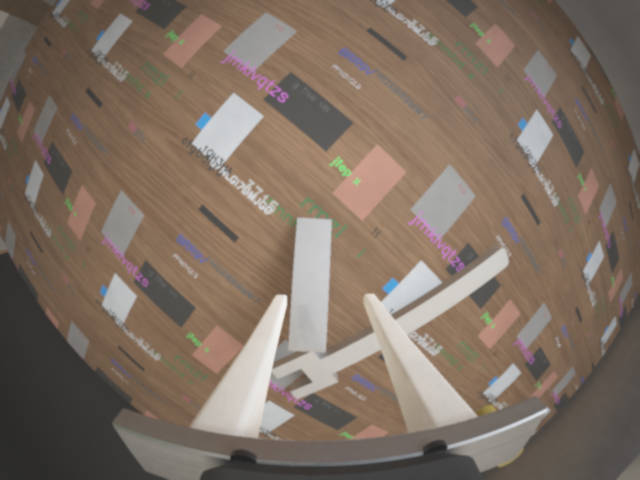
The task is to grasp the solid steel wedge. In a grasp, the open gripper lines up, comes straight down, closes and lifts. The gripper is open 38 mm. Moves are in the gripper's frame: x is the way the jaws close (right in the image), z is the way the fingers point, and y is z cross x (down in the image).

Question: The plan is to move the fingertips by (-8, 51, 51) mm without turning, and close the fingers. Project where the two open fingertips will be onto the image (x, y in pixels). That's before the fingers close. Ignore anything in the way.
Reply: (286, 333) and (338, 333)

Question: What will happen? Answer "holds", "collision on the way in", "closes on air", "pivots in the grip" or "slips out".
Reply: closes on air
